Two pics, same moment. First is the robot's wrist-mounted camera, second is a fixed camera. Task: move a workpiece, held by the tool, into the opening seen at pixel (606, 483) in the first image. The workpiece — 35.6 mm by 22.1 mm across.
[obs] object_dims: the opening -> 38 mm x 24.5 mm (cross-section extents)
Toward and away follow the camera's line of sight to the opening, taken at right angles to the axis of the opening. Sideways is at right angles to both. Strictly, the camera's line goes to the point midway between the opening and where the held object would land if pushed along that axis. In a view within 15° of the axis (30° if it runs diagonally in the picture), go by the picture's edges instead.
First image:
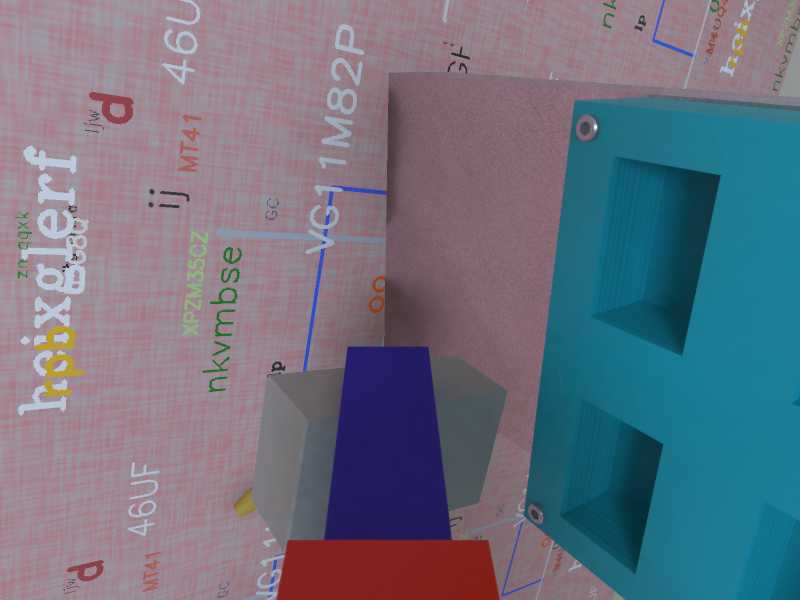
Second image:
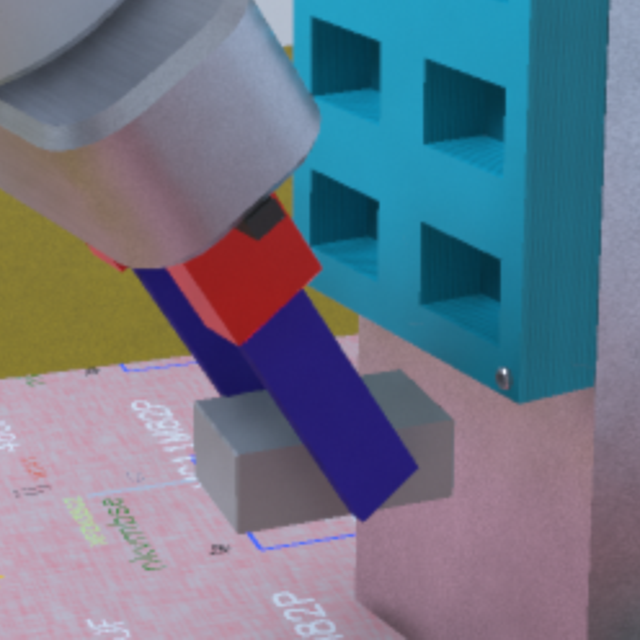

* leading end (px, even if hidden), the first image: (469, 428)
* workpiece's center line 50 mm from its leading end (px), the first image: (315, 456)
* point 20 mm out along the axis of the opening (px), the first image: (549, 513)
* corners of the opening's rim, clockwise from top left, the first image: (577, 395), (663, 444), (635, 574), (559, 515)
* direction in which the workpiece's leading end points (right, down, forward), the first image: [0.83, -0.02, 0.56]
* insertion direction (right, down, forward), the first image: [0.84, -0.19, 0.52]
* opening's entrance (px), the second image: (459, 283)
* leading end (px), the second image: (428, 431)
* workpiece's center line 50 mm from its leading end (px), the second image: (253, 460)
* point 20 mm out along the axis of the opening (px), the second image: (397, 295)
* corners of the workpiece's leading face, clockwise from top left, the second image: (403, 372), (454, 420), (453, 493), (402, 441)
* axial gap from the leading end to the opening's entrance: 10.7 mm
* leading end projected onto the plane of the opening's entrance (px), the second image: (460, 423)
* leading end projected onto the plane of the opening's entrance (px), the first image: (497, 417)

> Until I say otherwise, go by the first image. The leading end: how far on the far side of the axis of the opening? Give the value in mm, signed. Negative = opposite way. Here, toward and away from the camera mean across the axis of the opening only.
28.8

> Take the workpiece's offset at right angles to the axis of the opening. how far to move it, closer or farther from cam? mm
closer, 28.8 mm

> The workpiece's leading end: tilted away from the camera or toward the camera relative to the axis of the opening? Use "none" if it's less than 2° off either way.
away

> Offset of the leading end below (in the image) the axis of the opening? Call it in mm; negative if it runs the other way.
-27.1

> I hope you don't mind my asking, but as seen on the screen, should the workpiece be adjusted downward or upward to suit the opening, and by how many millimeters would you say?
Downward, 27.1 mm
